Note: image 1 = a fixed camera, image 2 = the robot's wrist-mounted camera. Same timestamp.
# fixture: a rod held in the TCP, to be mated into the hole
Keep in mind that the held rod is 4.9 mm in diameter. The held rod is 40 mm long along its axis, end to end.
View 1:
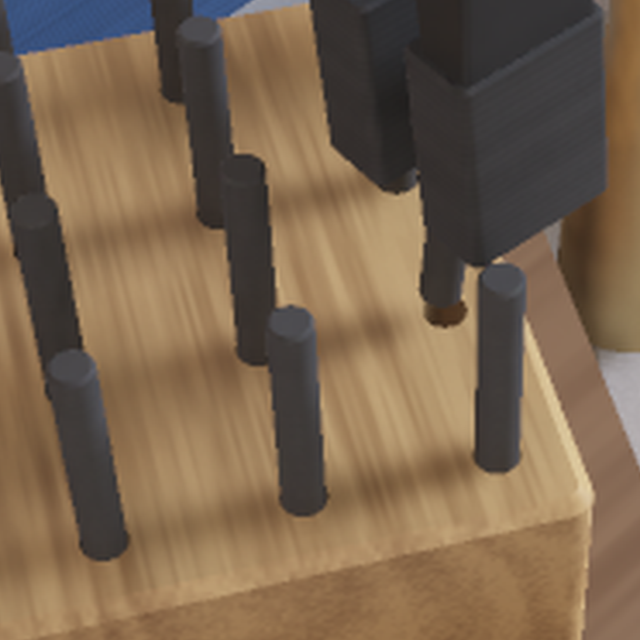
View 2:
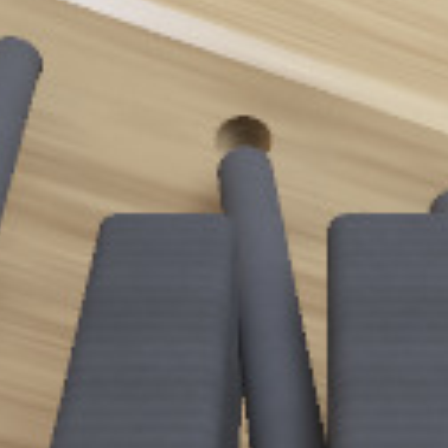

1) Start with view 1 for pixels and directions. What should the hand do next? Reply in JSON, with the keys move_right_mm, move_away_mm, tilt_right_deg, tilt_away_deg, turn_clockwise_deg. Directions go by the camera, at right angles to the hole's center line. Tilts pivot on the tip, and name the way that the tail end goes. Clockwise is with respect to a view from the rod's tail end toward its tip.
{"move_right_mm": 0.5, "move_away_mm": 0.5, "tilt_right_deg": -5, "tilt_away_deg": 1, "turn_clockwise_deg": 0}
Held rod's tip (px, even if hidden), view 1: (440, 293)
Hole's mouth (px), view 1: (444, 310)
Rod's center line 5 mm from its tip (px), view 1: (443, 264)
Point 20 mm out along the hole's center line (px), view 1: (444, 188)
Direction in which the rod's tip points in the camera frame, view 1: [-0.10, 0.59, 0.80]
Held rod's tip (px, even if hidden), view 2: (244, 168)
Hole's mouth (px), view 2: (243, 140)
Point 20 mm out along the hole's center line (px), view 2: (246, 280)
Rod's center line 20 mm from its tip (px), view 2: (266, 305)
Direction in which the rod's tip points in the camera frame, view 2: [-0.13, -0.41, 0.90]
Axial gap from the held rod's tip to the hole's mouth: 3.5 mm
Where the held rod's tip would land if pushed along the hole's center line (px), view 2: (244, 147)
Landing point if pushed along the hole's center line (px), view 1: (440, 313)

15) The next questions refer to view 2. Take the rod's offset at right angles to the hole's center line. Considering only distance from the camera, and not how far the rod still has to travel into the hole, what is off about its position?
It is too far from the camera

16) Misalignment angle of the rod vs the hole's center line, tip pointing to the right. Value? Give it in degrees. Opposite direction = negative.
-4

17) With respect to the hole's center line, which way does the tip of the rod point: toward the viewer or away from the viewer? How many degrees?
3° away
